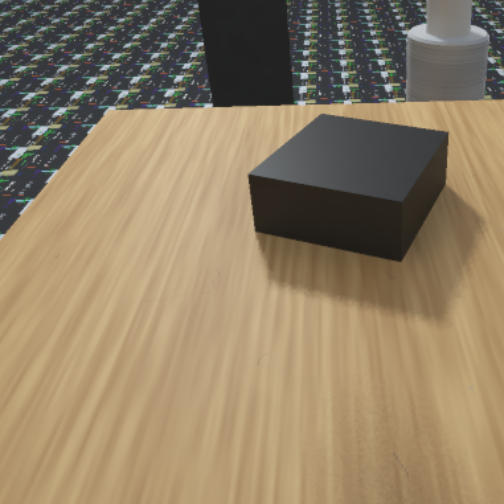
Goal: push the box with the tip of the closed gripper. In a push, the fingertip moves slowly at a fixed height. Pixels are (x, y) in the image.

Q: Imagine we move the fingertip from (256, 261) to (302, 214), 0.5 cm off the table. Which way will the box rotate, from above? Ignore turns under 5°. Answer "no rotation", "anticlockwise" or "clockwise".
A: clockwise
